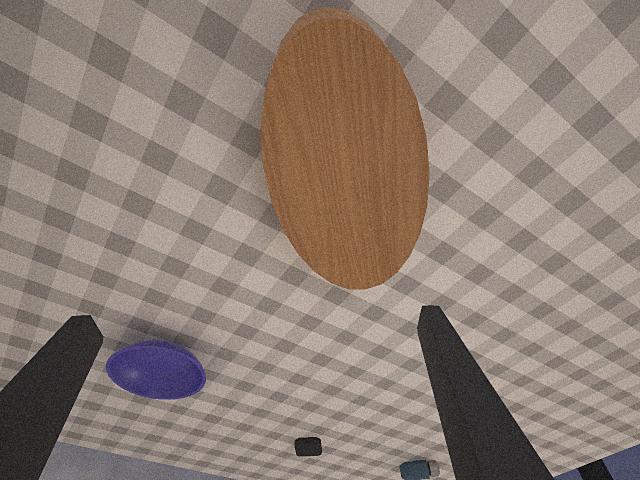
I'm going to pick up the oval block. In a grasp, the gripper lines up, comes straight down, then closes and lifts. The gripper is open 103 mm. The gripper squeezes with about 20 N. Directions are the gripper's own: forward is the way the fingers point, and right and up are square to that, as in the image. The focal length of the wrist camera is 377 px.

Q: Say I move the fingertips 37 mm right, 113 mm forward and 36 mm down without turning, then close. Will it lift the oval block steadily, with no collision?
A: Yes.

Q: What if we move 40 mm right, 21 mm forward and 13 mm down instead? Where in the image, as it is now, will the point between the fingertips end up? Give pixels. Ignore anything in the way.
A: [371, 297]

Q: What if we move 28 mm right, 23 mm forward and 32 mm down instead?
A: [339, 325]

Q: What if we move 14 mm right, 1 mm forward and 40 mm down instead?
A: [308, 386]

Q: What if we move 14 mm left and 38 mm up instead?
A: [186, 226]
